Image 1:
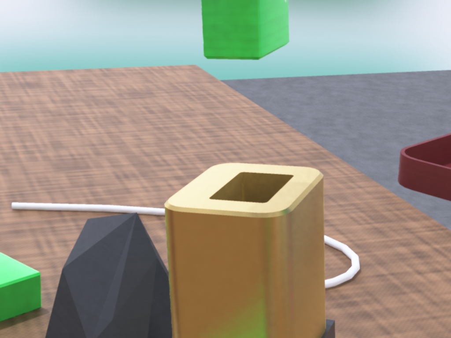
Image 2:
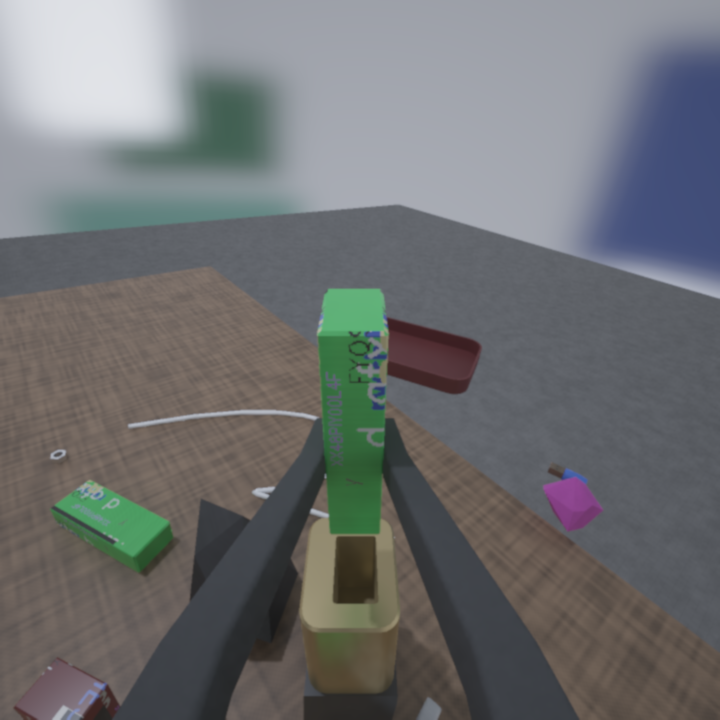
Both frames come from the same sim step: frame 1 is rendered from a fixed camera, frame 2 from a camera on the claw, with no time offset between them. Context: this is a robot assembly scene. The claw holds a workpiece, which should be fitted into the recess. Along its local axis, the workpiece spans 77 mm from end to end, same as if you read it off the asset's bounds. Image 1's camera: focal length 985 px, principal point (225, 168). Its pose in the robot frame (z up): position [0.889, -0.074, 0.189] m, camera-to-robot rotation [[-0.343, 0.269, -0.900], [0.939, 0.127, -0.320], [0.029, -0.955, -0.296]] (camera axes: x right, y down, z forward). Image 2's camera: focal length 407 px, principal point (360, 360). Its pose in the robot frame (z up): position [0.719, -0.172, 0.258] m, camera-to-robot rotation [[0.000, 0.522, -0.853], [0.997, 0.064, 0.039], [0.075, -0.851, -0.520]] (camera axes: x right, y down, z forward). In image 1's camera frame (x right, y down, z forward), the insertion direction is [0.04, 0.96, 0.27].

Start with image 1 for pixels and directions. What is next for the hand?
It's lined up and straight, so slide it straight in.

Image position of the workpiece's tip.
(248, 51)

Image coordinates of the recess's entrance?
(252, 186)

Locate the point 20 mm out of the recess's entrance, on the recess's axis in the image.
(250, 122)

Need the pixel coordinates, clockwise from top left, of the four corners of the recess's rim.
(207, 199), (240, 171), (295, 174), (266, 203)

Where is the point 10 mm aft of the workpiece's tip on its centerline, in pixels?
(246, 17)

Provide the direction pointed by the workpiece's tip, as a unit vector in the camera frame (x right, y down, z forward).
[0.04, 0.96, 0.27]

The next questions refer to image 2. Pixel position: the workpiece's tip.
(355, 501)

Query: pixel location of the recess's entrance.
(355, 567)

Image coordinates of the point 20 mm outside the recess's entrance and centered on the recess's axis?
(355, 537)

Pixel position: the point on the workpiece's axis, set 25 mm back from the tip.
(354, 451)

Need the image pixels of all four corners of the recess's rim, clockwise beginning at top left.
(335, 535), (376, 535), (378, 603), (332, 603)

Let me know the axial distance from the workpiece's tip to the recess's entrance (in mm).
41.3 mm

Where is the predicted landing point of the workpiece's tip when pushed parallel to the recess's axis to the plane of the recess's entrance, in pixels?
(355, 567)

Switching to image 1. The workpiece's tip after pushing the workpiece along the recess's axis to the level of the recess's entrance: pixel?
(252, 186)
